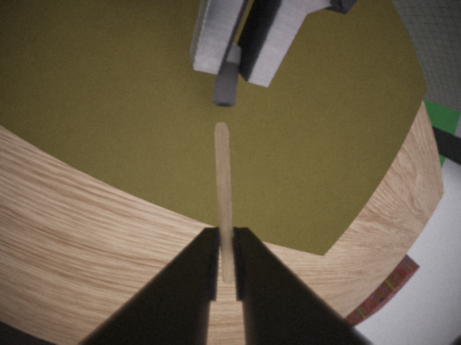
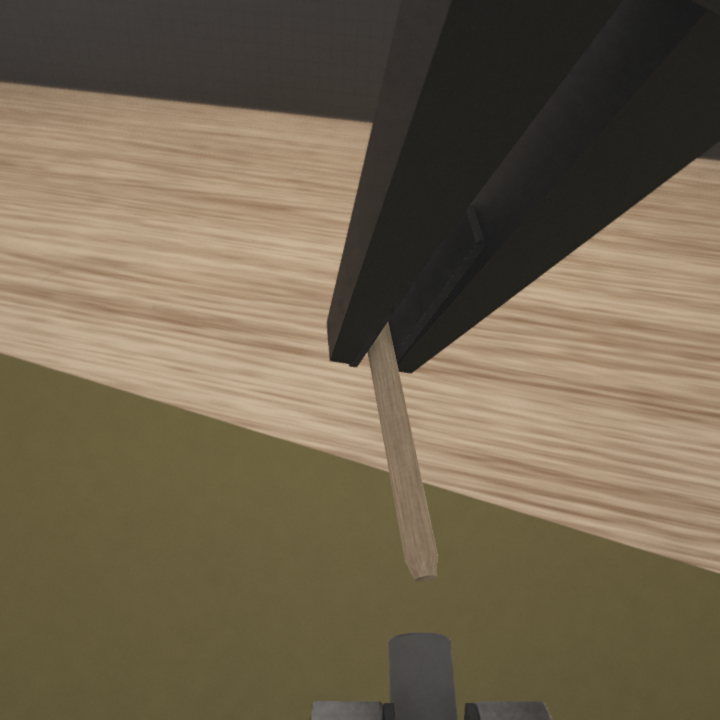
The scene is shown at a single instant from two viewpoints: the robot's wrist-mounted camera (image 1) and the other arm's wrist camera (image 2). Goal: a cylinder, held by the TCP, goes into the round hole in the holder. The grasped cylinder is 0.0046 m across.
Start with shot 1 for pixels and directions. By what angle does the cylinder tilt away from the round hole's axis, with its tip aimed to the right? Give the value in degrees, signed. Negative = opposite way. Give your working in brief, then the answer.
Tip at (221, 123)
50 mm back along its center line: (227, 261)
If it were straight, that would be at (207, 260)
The difference has a component of 19.9 px to the right
At about 2.69 px/mm, that's 19.9 / 2.69 = 7.4 mm
Its rear end leans asin(7.4 / 50) = 9° that way, so its tip points to the left
Final answer: -9
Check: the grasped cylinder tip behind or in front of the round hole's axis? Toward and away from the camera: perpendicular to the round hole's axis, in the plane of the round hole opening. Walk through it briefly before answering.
Shot 1: tip at (221, 123), round hole at (223, 104)
Shot 2: tip at (425, 578), round hole at (419, 639)
Let g be the gap along the axis, d the offset away from shot 1's camera, and s the offset to the right in shot 1
s ≈ -0.1 mm
In shot 1 it looks 6.2 mm out along the axis: 0.97 g + 0.23 d = 6.2
In shot 2 it looks 1.3 mm across the axis (right is positive): -0.43 d - 0.9 s = 1.3
Solving: g = 7.1 mm, d = -2.8 mm
Final answer: In front
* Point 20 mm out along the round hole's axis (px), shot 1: (217, 161)
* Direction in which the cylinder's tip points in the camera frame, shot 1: [-0.04, -1.00, -0.07]
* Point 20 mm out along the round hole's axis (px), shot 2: (411, 498)
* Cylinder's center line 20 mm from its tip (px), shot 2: (399, 447)
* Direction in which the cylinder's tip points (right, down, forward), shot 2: [0.14, 0.82, -0.56]
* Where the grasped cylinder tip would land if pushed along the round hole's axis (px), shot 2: (429, 634)
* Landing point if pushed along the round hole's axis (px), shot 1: (223, 102)
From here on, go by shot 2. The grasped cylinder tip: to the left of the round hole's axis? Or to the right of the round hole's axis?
Right
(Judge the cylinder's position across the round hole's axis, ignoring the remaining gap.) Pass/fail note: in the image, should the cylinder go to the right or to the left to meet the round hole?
To the left
